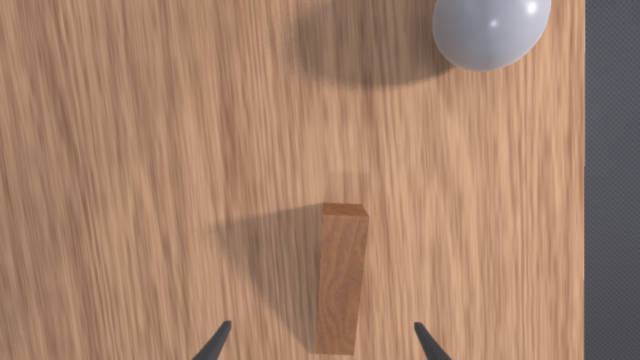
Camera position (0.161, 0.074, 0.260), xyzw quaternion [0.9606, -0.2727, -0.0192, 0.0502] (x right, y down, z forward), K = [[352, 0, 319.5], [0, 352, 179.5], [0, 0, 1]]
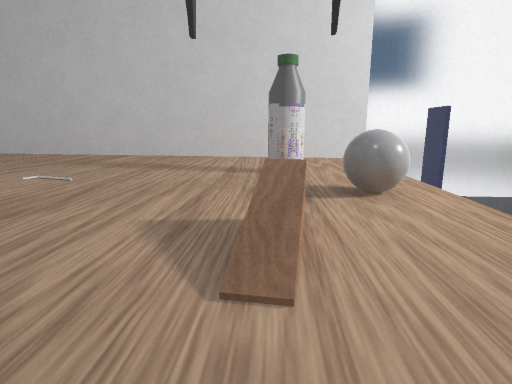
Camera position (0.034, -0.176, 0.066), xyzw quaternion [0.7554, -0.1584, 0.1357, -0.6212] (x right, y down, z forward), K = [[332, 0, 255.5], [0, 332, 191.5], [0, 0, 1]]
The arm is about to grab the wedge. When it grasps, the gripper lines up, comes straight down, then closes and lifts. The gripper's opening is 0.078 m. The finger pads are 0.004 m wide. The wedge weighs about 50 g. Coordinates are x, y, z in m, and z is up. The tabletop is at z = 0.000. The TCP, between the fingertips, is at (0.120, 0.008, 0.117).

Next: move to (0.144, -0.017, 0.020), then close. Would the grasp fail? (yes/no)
no

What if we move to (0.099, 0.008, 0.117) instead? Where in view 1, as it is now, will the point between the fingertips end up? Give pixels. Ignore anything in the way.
(281, 348)

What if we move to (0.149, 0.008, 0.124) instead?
(384, 297)

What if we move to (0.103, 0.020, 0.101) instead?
(279, 304)

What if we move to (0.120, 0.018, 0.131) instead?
(309, 323)

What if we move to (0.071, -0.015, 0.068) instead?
(272, 355)

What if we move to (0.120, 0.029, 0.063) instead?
(303, 246)

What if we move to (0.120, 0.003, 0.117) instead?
(328, 334)
